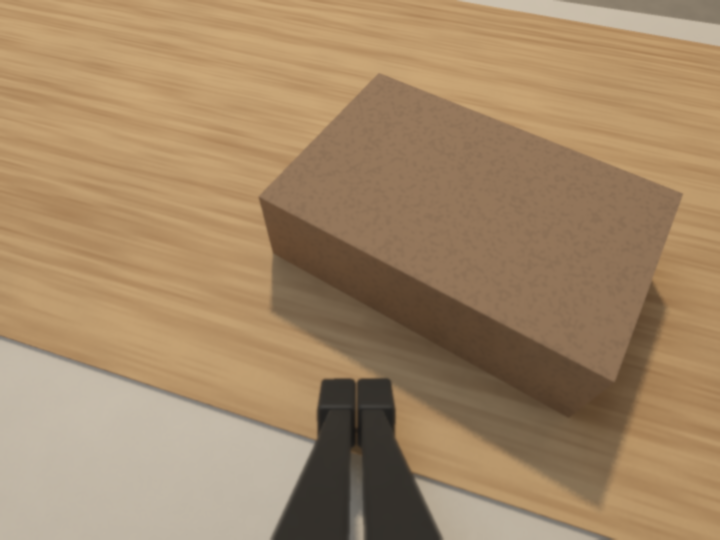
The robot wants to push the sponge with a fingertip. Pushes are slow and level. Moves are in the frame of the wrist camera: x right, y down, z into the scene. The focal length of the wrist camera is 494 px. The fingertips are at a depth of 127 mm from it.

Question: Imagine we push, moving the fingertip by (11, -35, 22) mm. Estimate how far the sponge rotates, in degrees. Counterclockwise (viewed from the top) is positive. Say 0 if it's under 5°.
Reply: -11
